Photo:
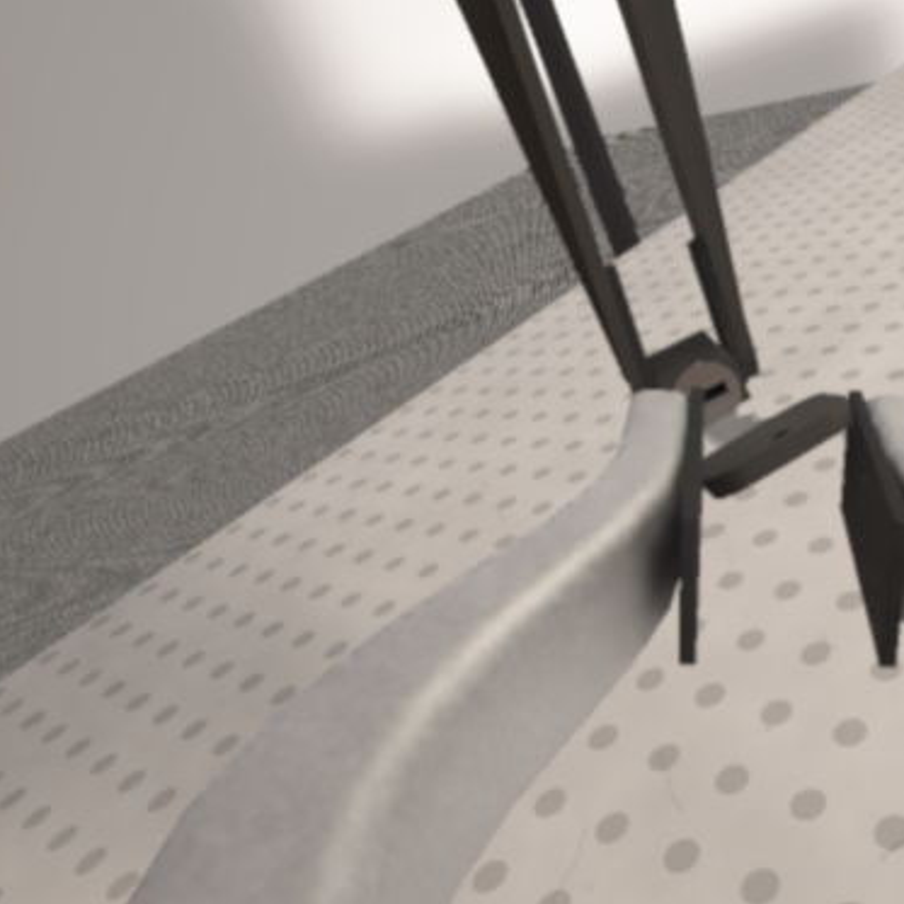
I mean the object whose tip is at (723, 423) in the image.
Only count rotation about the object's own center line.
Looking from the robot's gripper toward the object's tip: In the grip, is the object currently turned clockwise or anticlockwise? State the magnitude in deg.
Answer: 31° anticlockwise
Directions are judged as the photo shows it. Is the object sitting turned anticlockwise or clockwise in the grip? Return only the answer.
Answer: Anticlockwise
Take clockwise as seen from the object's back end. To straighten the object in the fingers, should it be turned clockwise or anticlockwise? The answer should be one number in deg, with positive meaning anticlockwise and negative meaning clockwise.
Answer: -31
